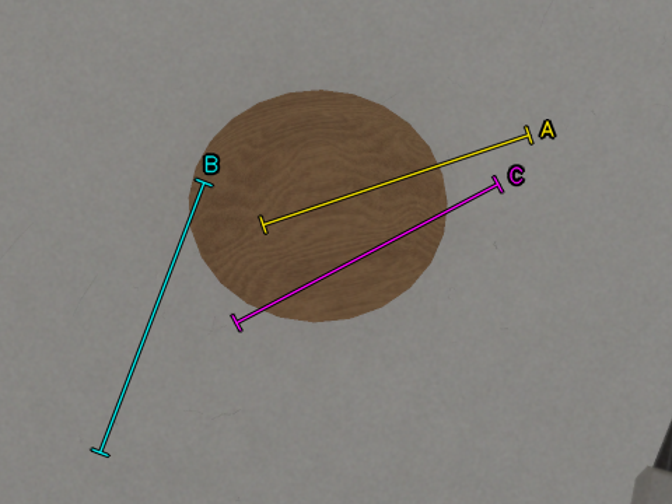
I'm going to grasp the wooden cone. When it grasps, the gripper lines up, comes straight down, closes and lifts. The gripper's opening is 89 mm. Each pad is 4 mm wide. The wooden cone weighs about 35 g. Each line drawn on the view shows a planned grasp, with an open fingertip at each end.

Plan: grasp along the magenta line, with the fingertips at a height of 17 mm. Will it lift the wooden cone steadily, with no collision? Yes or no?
No
